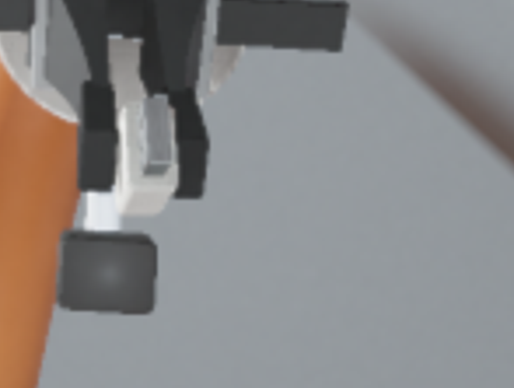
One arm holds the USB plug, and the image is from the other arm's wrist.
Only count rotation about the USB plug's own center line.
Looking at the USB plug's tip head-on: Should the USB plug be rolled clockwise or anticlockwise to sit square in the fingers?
Clockwise

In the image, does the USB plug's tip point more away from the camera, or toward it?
Toward
